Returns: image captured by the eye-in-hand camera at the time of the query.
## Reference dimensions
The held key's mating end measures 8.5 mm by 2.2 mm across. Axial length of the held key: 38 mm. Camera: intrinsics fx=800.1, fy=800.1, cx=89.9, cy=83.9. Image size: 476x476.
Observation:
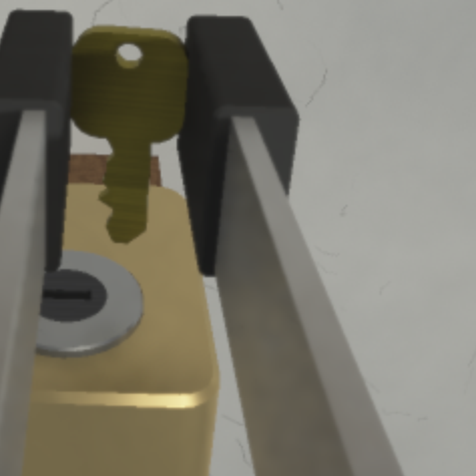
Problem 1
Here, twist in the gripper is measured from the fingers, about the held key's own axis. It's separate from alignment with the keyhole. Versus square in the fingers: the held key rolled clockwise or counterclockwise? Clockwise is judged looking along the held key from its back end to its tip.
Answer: clockwise
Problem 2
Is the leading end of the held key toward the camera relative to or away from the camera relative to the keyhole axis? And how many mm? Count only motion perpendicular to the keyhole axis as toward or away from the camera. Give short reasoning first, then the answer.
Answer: Tip at (120, 239), keyhole at (66, 294)
Gap along the axis ≈ 11.5 mm
Pushed straight in, it lands at (118, 293)
Its miss has a component of 3.4 px away from the camera
Scale that way ≈ 3.6 px/mm
Offset = 3.4 / 3.6 = 0.9 mm
Answer: away, 0.9 mm
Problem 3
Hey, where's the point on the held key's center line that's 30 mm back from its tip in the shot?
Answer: (128, 80)
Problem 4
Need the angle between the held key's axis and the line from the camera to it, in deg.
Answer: 55°
